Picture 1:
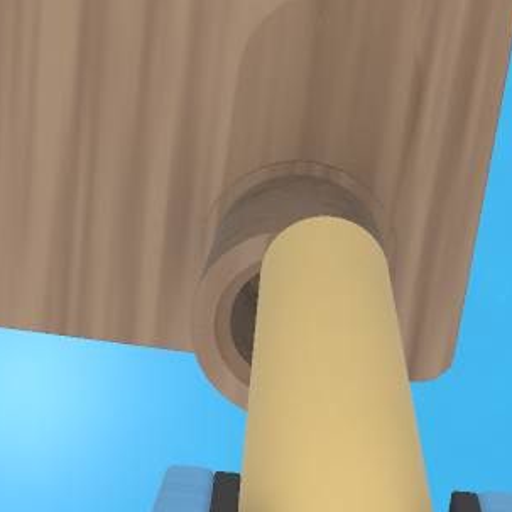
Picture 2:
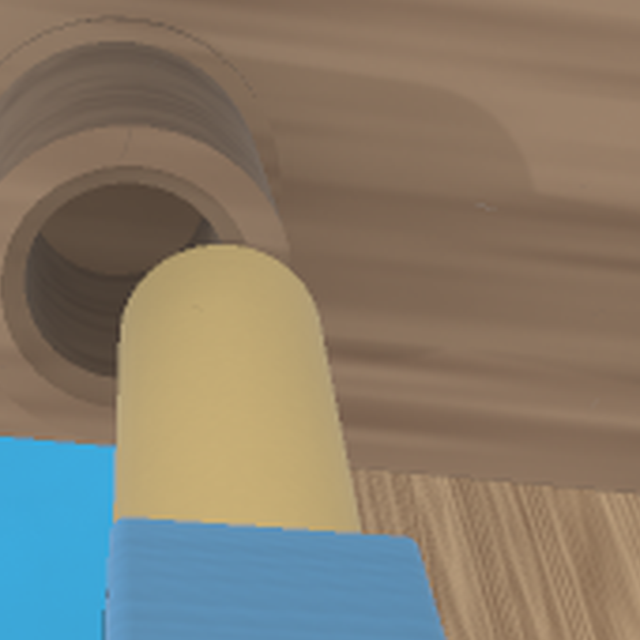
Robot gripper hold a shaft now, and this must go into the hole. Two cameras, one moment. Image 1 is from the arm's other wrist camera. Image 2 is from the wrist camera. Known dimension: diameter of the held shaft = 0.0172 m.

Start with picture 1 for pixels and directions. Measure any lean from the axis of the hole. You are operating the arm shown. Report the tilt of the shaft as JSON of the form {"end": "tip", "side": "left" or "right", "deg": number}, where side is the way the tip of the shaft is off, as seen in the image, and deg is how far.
{"end": "tip", "side": "left", "deg": 2}
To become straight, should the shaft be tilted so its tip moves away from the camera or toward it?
It should be tilted so its tip moves away from the camera.
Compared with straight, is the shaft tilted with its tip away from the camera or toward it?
It's tilted with its tip toward the camera.
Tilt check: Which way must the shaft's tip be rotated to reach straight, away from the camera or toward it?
The tip must be rotated 3° away from the camera.
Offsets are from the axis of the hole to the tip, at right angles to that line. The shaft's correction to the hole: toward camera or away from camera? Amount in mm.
Away from camera, 8 mm.
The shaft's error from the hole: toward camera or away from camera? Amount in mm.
Toward camera, 8 mm.
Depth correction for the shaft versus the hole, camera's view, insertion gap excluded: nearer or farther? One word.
farther
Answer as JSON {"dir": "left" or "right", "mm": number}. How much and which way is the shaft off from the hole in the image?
{"dir": "right", "mm": 4}
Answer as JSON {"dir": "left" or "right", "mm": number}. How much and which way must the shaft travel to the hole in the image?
{"dir": "left", "mm": 4}
